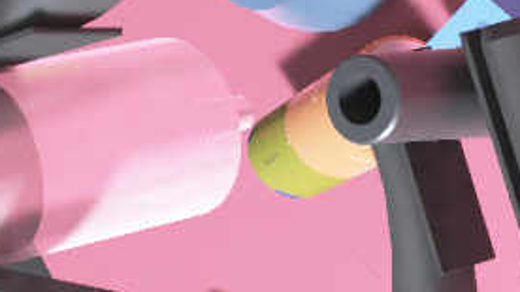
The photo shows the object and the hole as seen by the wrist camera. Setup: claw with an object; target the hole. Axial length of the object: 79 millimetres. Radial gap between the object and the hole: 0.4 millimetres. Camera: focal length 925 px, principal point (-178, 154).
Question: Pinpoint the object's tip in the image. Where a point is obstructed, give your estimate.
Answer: (241, 112)

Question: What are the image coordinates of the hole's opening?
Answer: (359, 99)

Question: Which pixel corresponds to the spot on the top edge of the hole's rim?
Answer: (358, 73)

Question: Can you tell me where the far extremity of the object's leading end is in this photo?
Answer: (228, 113)

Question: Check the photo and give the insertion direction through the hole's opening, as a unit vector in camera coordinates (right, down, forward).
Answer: [0.96, -0.07, 0.26]

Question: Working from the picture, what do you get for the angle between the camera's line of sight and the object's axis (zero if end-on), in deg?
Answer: 47 degrees

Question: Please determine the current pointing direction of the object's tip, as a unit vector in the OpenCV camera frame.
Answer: [0.93, -0.19, 0.32]

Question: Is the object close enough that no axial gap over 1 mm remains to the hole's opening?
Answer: no

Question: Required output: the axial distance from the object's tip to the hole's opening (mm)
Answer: 8.4 mm

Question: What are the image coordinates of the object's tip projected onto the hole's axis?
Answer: (303, 103)

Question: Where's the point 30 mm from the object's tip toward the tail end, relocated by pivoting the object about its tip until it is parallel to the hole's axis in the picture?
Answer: (38, 125)

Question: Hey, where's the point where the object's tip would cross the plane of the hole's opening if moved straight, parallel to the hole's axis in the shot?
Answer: (293, 108)

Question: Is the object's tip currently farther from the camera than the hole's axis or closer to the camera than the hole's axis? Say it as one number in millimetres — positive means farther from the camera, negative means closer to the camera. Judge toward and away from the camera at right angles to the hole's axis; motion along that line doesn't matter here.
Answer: 11.0

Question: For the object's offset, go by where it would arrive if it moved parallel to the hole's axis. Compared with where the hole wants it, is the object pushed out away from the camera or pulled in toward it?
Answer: Pushed out

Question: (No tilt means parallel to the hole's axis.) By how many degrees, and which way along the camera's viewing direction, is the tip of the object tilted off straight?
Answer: 4° away from the camera

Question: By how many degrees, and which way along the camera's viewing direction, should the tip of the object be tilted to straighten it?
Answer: 4° toward the camera

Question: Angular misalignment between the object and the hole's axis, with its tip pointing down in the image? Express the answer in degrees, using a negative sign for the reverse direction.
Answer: -7

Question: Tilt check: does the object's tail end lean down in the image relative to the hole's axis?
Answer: yes

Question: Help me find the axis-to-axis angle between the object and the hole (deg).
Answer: 8 degrees
